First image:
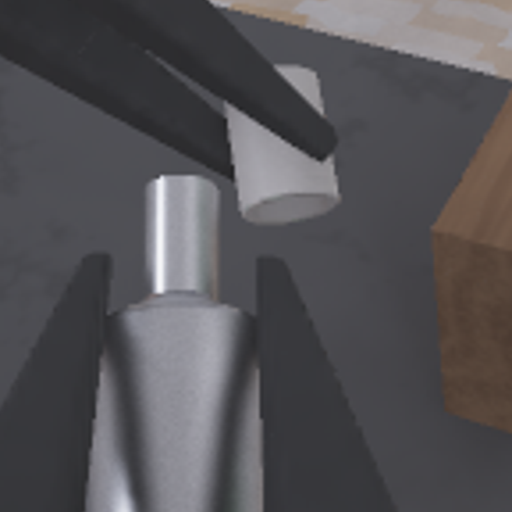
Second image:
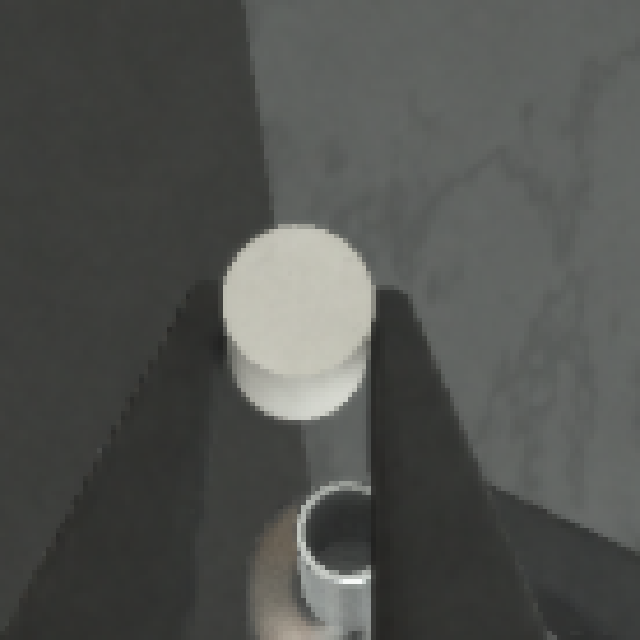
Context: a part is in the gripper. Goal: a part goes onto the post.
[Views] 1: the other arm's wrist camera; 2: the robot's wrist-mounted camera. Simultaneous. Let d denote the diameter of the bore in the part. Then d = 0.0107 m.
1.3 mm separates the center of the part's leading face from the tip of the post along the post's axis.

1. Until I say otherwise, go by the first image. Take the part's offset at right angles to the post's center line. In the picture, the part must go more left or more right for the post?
More left
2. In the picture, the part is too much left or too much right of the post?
Too much right
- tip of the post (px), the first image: [181, 189]
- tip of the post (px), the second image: [346, 530]
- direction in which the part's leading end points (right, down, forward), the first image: [0.13, 0.88, -0.45]
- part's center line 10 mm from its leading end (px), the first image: [279, 143]
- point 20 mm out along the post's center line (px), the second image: [339, 458]
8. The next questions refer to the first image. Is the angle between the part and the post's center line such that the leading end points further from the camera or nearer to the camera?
further
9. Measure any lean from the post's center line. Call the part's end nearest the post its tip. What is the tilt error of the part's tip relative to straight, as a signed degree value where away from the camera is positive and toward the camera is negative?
+6°
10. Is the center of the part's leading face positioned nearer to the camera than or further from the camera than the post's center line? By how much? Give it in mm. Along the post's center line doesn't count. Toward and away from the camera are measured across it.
further, 10.7 mm
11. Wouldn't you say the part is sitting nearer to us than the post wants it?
No
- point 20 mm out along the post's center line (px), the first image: [181, 60]
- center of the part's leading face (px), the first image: [290, 208]
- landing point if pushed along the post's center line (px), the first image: [290, 217]
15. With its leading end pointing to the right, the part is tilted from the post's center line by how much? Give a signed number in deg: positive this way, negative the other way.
7
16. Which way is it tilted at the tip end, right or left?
right
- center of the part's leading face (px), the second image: [298, 350]
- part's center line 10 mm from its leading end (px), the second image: [298, 324]
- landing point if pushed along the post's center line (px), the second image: [298, 355]
